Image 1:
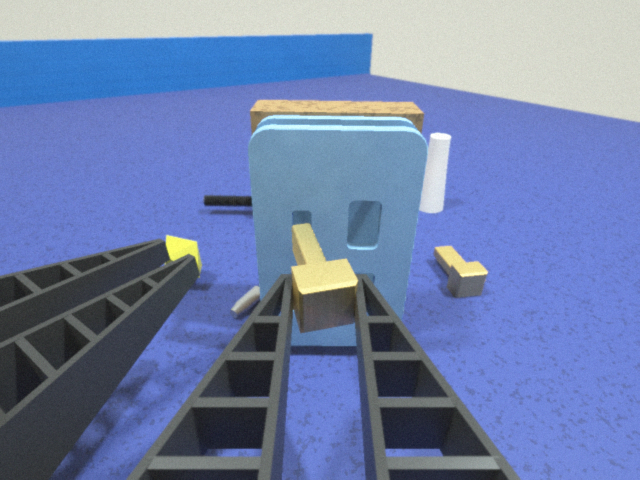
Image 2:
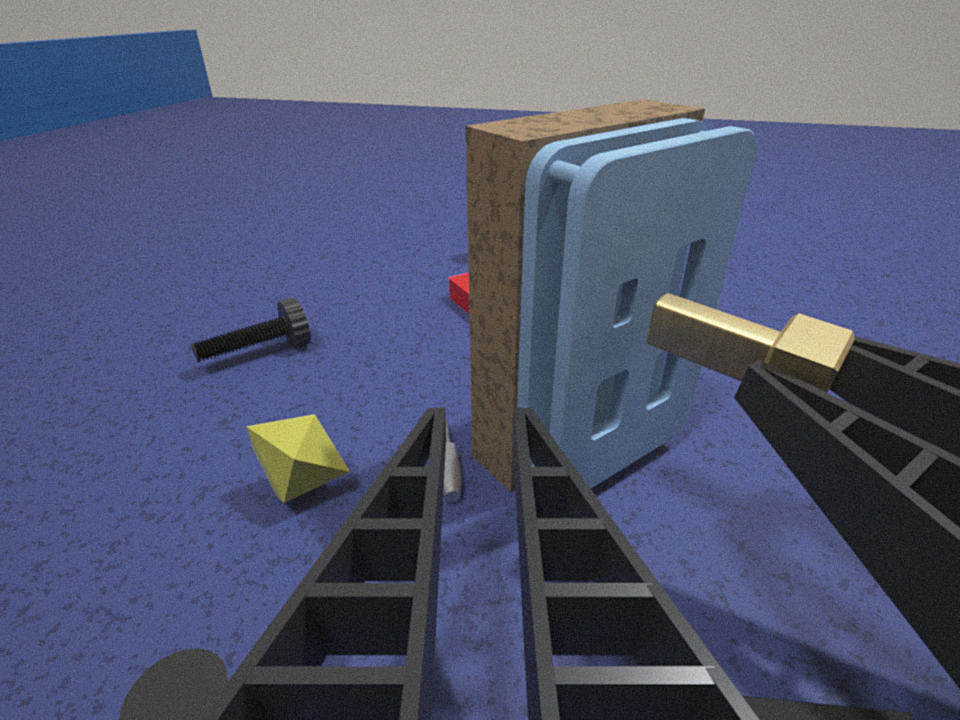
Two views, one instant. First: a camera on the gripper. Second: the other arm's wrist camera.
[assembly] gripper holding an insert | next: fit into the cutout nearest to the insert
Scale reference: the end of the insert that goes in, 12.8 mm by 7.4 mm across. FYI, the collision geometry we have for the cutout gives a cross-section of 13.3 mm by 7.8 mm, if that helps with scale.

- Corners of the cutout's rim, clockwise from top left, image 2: [618, 284], [639, 276], [631, 320], [612, 329]
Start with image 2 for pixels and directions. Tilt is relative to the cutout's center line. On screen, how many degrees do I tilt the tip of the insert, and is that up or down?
5°, up
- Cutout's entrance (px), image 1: [302, 225]
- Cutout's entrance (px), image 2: [625, 303]
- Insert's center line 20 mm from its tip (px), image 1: [312, 267]
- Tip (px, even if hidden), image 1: [301, 237]
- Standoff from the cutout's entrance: 9.8 mm
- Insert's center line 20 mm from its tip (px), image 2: [732, 346]
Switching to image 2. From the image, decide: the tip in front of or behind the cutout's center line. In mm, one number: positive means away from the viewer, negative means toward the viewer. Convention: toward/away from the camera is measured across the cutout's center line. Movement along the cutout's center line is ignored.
0.1
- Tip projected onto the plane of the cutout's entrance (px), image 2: [625, 303]
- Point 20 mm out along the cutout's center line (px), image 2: [688, 333]
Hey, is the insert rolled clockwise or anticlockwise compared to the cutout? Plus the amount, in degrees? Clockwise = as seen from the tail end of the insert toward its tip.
1° anticlockwise
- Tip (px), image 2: [654, 317]
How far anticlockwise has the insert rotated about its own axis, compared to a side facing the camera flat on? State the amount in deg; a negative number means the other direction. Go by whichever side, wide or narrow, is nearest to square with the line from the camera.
31
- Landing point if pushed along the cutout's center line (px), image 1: [302, 225]
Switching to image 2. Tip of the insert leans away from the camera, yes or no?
No
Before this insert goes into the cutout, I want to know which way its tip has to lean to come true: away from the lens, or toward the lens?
Away from the lens
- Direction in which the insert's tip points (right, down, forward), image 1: [-0.25, -0.54, 0.80]
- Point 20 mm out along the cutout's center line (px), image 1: [299, 250]
